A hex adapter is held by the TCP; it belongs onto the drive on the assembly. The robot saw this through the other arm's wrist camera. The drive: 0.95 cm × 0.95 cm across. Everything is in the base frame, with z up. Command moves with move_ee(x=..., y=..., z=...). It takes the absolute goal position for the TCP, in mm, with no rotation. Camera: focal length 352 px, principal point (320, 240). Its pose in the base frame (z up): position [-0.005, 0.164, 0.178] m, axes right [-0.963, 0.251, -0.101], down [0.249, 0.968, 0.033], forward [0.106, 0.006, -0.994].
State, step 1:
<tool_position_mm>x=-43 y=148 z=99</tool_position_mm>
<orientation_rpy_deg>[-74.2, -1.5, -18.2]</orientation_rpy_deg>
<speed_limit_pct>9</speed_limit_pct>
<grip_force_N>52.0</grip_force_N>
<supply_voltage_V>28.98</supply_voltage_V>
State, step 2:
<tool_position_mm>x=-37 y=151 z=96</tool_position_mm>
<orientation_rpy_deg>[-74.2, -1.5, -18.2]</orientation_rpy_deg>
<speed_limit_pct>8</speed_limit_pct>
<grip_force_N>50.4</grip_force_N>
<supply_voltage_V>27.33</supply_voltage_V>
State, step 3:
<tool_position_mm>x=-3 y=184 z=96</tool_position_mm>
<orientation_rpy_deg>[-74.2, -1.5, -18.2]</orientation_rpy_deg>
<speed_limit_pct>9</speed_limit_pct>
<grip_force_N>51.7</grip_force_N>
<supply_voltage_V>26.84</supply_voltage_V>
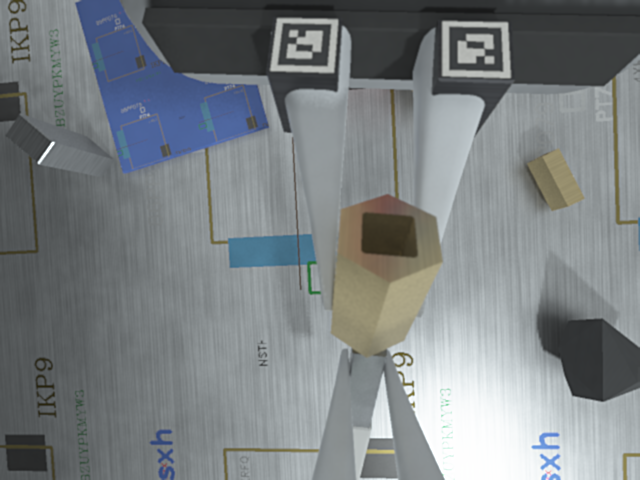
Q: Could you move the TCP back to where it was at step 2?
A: move_ee(x=-37, y=151, z=96)

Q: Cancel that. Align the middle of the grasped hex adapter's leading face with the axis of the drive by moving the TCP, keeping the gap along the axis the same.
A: move_ee(x=-5, y=184, z=95)
